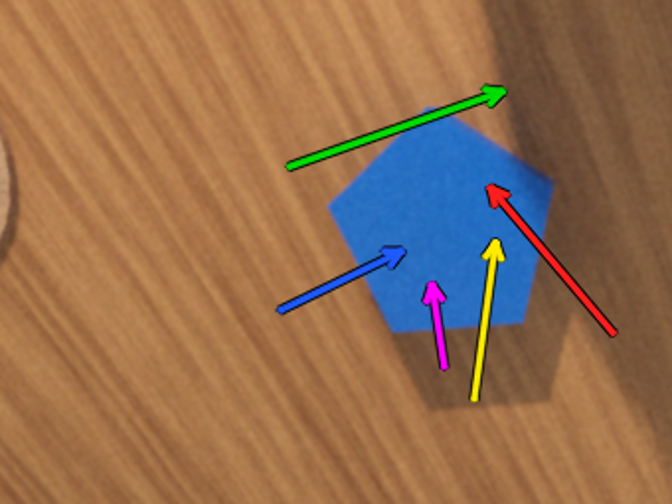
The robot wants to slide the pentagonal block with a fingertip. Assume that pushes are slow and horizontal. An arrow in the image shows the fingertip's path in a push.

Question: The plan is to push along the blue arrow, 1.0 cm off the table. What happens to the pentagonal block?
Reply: It slides along with almost no turn.
